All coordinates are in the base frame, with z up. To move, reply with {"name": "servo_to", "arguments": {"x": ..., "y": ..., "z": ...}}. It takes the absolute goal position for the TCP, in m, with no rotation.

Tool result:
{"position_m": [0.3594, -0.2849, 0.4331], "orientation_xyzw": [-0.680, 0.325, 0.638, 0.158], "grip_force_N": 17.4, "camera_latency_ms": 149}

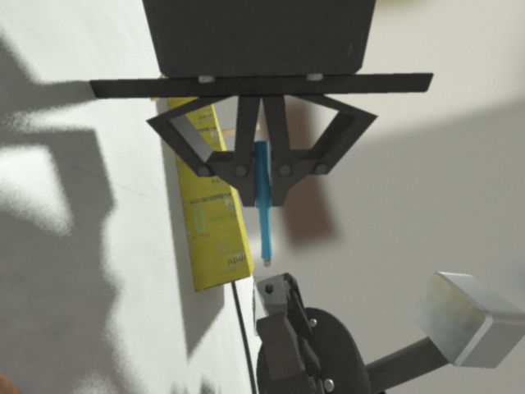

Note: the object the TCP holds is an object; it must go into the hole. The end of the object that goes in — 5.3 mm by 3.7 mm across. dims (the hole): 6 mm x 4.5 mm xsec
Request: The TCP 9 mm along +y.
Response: {"name": "servo_to", "arguments": {"x": 0.3594, "y": -0.2759, "z": 0.4331}}
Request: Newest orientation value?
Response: [-0.680, 0.325, 0.638, 0.158]
